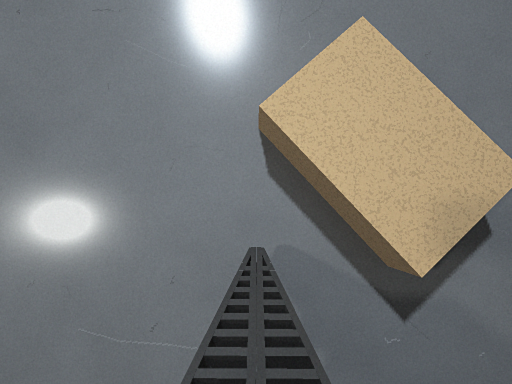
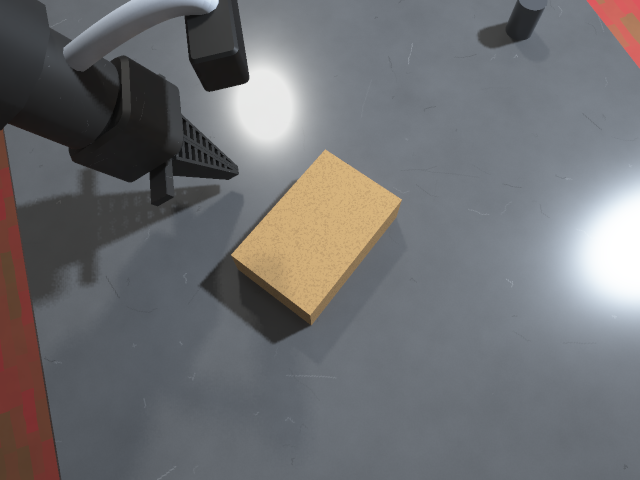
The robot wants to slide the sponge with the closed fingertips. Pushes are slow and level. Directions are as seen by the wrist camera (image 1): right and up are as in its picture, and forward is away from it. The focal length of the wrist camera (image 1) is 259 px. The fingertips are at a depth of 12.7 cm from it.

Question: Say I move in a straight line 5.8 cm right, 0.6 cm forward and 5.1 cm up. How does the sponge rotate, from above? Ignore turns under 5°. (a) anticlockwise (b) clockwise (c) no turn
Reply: c

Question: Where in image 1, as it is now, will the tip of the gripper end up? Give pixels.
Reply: [369, 153]
